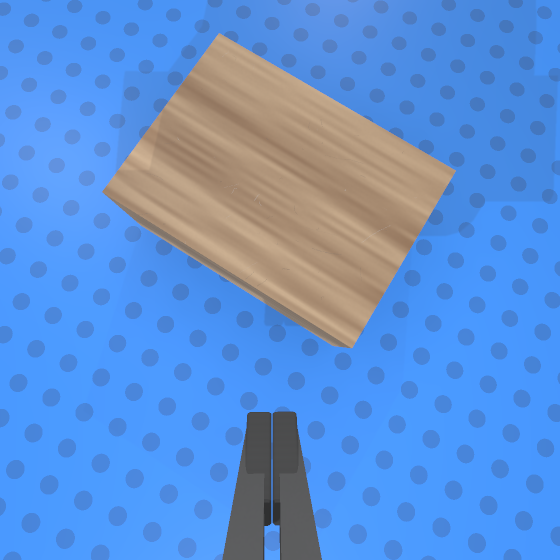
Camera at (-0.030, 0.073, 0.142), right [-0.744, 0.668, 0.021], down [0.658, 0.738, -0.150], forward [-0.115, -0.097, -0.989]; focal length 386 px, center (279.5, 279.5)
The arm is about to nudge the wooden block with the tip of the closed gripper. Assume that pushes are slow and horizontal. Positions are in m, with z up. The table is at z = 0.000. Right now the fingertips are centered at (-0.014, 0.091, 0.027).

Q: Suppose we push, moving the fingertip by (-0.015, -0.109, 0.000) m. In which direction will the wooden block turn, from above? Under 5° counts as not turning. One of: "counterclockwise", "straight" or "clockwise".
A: clockwise
